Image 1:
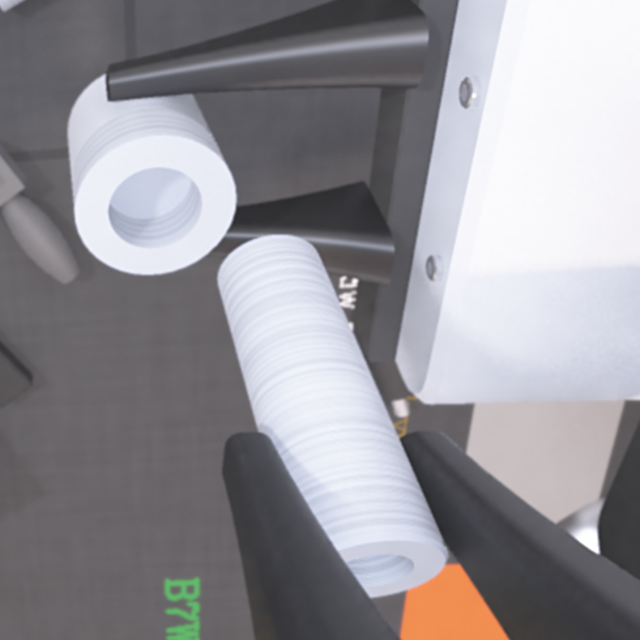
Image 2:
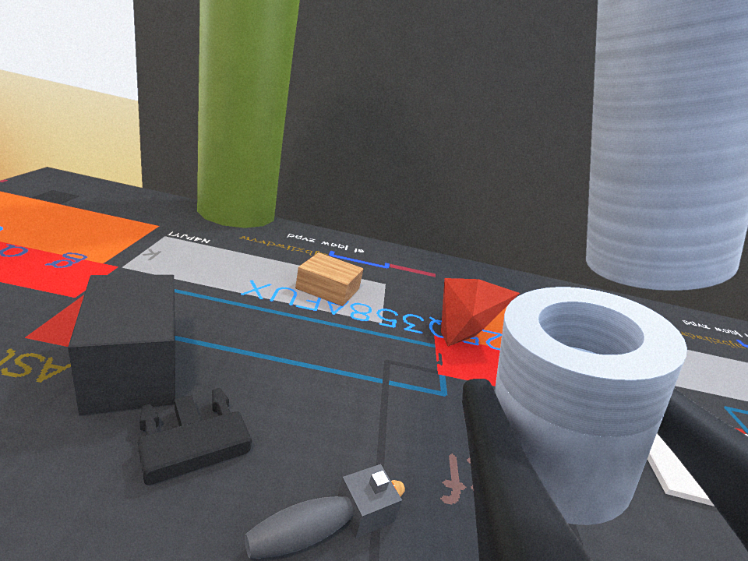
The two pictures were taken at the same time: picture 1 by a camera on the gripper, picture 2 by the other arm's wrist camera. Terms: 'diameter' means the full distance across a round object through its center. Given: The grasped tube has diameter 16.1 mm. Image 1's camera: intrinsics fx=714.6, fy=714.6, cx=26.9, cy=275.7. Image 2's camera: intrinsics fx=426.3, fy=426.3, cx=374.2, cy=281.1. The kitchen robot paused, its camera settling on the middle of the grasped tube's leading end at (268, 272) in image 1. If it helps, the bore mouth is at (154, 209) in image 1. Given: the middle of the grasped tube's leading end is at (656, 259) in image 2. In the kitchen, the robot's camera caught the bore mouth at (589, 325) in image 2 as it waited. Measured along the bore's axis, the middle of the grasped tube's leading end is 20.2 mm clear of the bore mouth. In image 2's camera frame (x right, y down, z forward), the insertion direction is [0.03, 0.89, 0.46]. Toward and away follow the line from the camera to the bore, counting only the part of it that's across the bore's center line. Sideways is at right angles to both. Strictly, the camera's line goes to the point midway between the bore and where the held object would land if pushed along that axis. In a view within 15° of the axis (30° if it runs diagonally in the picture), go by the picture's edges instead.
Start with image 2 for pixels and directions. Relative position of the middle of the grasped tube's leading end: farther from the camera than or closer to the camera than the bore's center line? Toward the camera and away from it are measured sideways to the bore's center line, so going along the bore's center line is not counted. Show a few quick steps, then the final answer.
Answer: Image 2: tip at (656, 259), bore at (589, 325)
Image 1: tip at (268, 272), bore at (154, 209)
Let g be the gap along the axis, d the offset away from image 2's camera, and s the offset to the right in image 2
s ≈ 6.2 mm
In image 2 it looks 10.1 mm out along the axis: 0.86 g + 0.5 d - 0.02 s = 10.1
In image 1 it looks 14.8 mm out along the axis: 0.52 g - 0.57 d - 0.63 s = 14.8
Solving: g = 20.2 mm, d = -14.4 mm
Answer: Closer

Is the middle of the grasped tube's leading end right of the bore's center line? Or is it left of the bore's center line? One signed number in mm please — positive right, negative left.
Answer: 6.2

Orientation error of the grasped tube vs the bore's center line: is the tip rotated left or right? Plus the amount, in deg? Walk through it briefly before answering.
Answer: Tip at (656, 259)
20 mm back along its center line: (677, 89)
If it were straight, that would be at (708, 86)
The difference has a component of 30.0 px left
At about 11.41 px/mm, that's 30.0 / 11.41 = 2.6 mm
Its tail end leans asin(2.6 / 20) = 7° that way, so its tip points right
Answer: Right, 7 degrees
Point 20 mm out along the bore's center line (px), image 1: (171, 271)
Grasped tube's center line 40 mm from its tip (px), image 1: (348, 500)
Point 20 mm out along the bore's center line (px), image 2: (614, 220)
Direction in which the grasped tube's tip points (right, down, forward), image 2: [0.18, 0.88, 0.44]
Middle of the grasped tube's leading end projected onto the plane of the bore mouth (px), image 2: (619, 382)
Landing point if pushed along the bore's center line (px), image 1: (239, 209)

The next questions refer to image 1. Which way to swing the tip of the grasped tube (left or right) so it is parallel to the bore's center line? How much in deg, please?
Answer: Left, 3 degrees

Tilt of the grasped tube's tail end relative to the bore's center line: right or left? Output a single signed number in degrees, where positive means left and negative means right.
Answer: 3

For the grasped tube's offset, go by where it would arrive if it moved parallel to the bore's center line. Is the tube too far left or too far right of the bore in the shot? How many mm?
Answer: Right, 14.1 mm

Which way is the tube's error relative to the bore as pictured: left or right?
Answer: Right
